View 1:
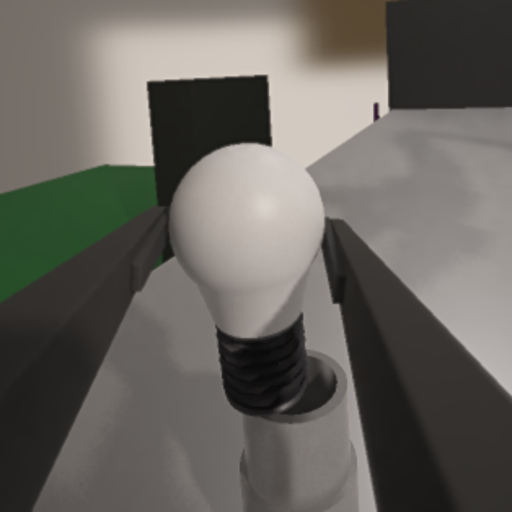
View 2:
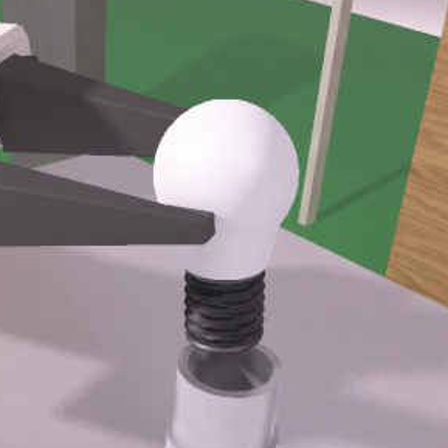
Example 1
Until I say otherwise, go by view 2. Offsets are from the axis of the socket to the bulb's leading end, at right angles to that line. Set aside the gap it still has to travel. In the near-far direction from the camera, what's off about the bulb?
It's too far from the camera.
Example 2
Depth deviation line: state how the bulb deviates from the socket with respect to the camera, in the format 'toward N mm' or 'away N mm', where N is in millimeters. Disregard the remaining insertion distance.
away 10 mm
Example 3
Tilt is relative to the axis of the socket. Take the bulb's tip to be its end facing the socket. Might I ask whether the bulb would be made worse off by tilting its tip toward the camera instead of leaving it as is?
Yes
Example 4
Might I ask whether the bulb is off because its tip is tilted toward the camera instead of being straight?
Yes
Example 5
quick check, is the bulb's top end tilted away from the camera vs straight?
yes
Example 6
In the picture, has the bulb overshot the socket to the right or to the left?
It has overshot to the left.
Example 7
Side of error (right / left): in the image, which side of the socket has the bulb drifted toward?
Left
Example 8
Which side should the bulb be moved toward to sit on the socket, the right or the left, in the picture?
right
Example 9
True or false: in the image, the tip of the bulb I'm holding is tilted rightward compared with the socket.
True
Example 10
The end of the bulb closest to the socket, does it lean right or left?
It leans right.
